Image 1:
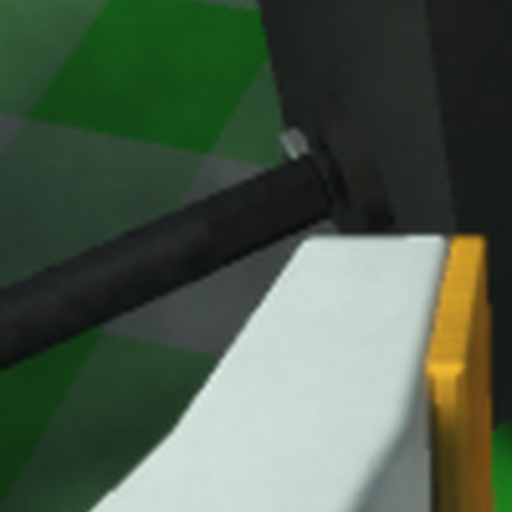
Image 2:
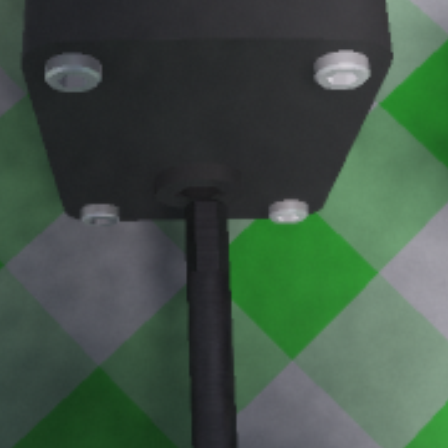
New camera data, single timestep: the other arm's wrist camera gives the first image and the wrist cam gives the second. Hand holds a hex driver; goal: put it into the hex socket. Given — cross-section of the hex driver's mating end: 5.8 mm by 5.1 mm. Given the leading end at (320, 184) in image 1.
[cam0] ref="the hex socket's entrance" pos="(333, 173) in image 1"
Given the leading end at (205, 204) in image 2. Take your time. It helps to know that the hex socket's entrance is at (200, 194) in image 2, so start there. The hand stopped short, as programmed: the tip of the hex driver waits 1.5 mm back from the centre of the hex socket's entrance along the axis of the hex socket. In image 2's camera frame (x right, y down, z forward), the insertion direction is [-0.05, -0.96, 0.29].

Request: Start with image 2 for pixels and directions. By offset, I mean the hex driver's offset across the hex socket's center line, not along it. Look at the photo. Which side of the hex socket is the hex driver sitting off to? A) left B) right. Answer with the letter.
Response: B
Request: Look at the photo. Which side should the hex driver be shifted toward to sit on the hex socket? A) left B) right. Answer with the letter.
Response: A
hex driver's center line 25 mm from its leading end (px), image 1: (24, 318)
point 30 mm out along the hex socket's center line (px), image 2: (208, 413)
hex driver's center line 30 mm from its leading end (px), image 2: (214, 424)
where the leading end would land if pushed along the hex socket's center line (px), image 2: (205, 194)
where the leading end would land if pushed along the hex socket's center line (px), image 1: (337, 177)
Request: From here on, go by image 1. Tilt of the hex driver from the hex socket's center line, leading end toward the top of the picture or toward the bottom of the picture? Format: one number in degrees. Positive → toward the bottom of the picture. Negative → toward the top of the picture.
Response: 0
